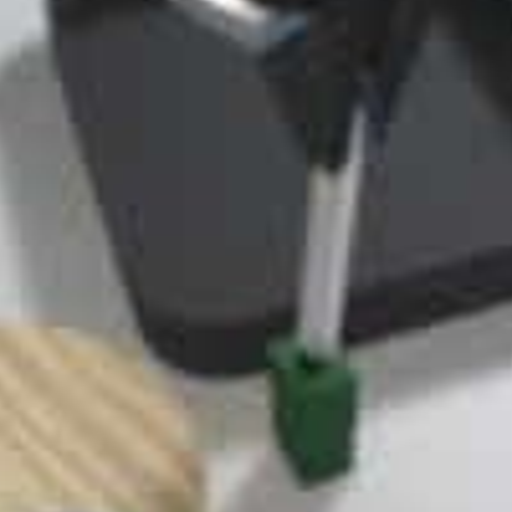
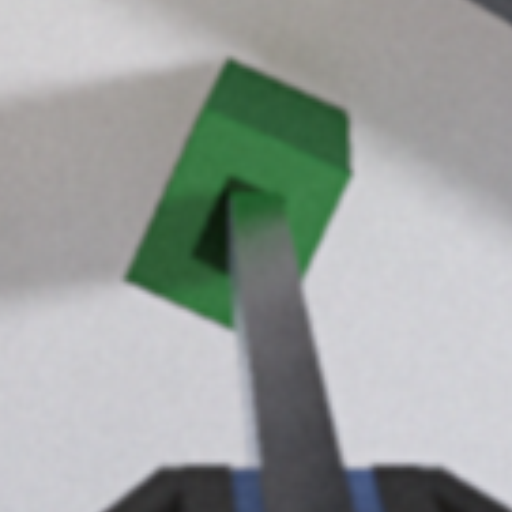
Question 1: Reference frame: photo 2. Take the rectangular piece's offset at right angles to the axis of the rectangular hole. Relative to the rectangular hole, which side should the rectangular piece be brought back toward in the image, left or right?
Left
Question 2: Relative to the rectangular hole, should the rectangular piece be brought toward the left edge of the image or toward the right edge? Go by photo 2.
It should be brought toward the left edge.
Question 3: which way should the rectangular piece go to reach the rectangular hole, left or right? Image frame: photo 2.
left
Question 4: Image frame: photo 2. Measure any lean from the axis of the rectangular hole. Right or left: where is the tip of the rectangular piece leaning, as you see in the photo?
left
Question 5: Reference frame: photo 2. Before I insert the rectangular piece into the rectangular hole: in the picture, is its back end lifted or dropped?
Dropped
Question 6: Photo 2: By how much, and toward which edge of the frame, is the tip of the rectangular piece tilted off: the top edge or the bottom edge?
2° toward the top edge
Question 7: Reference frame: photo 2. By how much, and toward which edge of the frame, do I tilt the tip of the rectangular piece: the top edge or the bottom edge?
2° toward the bottom edge
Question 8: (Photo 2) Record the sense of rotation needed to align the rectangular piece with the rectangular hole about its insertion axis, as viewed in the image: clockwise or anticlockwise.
clockwise
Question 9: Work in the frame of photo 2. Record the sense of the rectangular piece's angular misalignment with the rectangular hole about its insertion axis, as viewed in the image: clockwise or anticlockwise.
anticlockwise
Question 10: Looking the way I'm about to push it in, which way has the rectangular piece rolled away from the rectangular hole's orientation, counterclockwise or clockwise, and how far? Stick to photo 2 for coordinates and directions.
Counterclockwise, 24°.
